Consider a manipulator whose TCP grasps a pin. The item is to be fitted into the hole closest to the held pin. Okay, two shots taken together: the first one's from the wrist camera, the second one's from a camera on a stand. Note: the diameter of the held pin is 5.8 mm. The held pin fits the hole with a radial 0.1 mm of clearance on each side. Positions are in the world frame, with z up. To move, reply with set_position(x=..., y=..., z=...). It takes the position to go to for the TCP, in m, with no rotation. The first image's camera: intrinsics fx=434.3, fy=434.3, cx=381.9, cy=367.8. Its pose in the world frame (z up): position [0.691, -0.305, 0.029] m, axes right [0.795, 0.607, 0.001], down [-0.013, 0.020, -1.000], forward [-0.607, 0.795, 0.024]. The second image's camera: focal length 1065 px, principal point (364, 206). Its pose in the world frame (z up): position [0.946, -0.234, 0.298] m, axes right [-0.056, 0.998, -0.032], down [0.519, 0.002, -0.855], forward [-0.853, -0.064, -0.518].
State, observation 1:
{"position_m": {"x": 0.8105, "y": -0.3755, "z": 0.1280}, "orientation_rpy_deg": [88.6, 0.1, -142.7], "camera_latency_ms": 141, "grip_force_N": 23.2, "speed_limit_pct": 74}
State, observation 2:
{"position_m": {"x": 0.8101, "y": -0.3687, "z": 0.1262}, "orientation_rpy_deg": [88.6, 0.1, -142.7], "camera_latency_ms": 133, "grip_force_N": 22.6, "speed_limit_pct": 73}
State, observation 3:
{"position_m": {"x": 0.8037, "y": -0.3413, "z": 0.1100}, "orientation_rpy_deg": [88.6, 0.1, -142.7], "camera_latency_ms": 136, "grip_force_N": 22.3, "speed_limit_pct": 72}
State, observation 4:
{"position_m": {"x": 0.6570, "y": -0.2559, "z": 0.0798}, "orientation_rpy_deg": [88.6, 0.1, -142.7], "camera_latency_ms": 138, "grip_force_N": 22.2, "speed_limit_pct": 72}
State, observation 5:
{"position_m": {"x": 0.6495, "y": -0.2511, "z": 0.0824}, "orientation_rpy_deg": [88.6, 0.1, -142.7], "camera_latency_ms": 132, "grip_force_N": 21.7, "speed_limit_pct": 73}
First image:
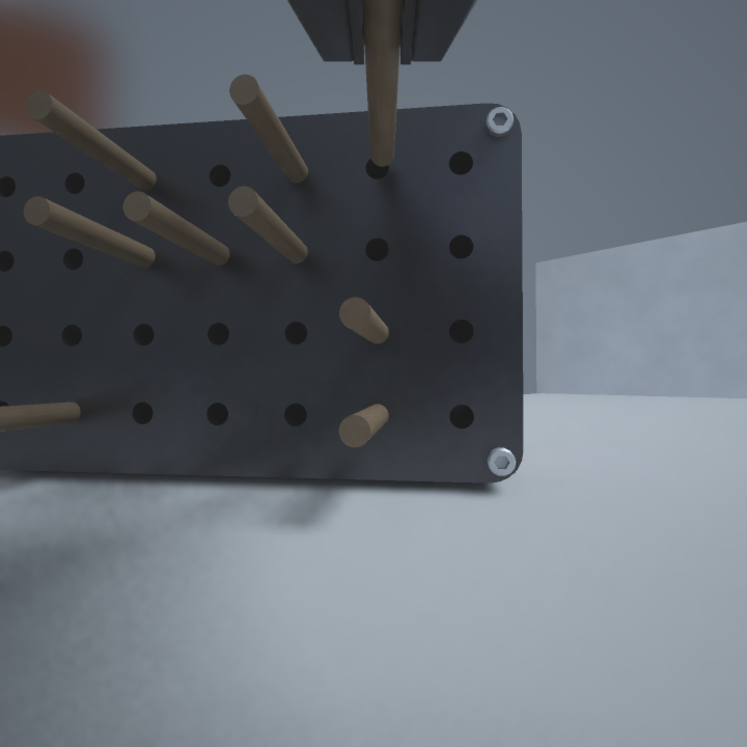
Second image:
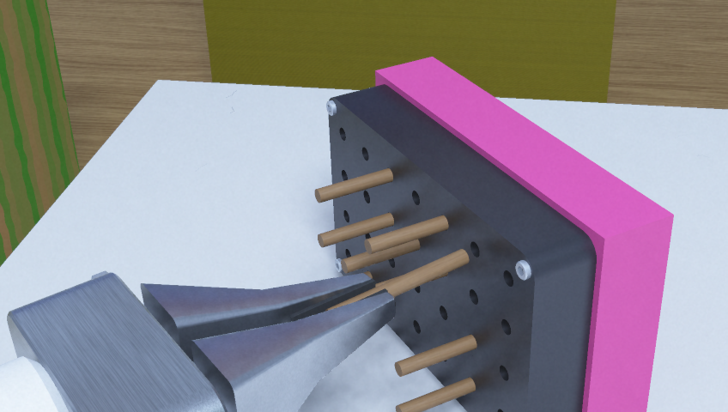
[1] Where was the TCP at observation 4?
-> {"x": 0.6570, "y": -0.2559, "z": 0.0798}
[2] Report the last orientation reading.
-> [88.6, 0.1, -142.7]
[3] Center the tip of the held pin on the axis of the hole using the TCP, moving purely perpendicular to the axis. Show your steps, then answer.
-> Now at {"x": 0.6495, "y": -0.2511, "z": 0.0824}
Move by {"x": -0.0017, "y": -0.0010, "z": -0.0001}
x: 0.6495 - 0.0017 = 0.6478
y: -0.2511 - 0.0010 = -0.2521
z: 0.0824 - 0.0001 = 0.0823
=> set_position(x=0.6478, y=-0.2521, z=0.0823)
